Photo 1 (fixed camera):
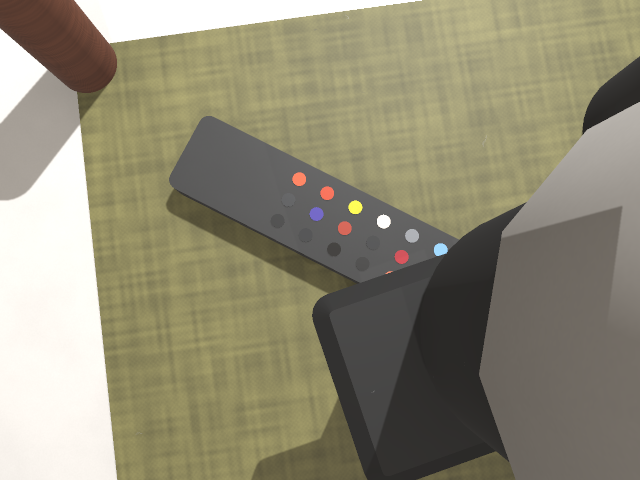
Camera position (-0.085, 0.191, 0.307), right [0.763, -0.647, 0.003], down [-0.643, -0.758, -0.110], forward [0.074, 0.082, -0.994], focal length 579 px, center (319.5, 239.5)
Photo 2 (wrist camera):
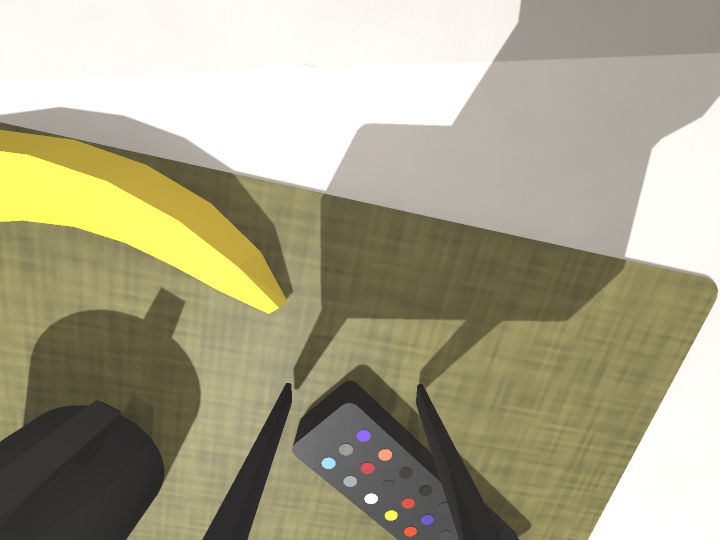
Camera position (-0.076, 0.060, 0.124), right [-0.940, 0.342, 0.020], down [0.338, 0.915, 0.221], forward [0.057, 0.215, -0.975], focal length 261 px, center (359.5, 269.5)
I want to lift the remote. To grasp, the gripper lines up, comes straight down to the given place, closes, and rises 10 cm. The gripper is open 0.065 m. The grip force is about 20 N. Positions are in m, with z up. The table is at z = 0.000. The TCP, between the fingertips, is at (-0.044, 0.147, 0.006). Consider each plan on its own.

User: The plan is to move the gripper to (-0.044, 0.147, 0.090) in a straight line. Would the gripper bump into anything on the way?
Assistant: No.

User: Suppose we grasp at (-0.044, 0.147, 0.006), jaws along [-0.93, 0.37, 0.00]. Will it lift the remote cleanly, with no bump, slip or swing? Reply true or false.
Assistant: false

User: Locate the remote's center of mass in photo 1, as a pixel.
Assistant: (323, 220)
